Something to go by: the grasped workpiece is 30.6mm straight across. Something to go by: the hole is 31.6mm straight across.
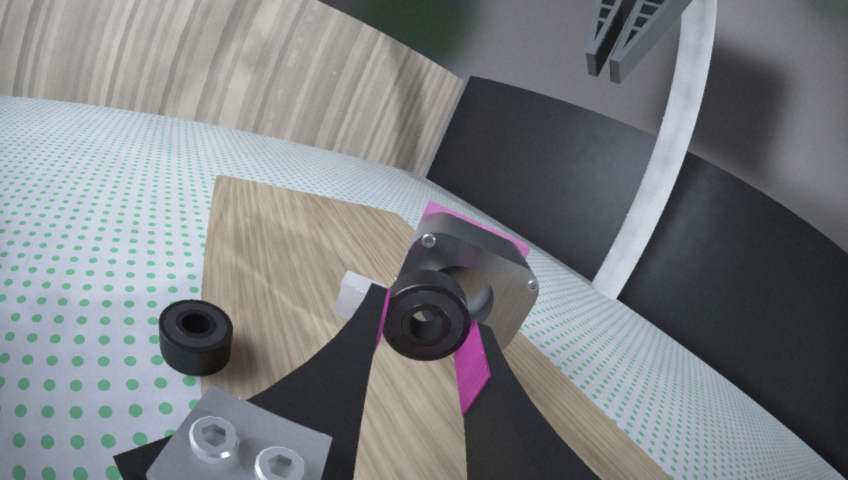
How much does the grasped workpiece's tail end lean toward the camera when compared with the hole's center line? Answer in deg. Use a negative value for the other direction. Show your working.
If it were straight, the grasped workpiece would be seen about 29° from end-on
It's seen about 27° from end-on
Its tail end leans 29 - 27 = 2° toward the camera, so its leading end points away from the camera
Answer: 2

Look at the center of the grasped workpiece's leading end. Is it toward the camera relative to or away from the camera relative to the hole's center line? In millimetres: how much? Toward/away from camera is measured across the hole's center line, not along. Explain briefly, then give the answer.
Leading end at (425, 307), hole at (456, 301)
Gap along the axis ≈ 15.0 mm
Pushed straight in, it lands at (428, 290)
Its miss has a component of 8.9 px toward the camera
Scale that way ≈ 2.15 px/mm
Offset = 8.9 / 2.15 = 4.1 mm
Answer: toward, 4.1 mm

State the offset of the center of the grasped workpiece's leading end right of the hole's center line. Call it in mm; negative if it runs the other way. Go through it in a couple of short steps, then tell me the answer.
Leading end at (425, 307), hole at (456, 301)
Gap along the axis ≈ 15.0 mm
Pushed straight in, it lands at (428, 290)
Its miss has a component of 28.4 px left
Scale that way ≈ 2.41 px/mm
Offset = 28.4 / 2.41 = 11.8 mm
Answer: -11.8
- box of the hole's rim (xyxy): [418, 266, 493, 332]
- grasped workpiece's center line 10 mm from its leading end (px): (425, 320)
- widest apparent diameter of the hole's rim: 75 px
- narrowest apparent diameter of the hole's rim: 66 px
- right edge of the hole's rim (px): (493, 303)
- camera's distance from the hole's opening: 14.2 cm
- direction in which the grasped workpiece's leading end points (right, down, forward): [0.00, -0.28, 0.96]
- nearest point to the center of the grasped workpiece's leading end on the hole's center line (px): (456, 319)
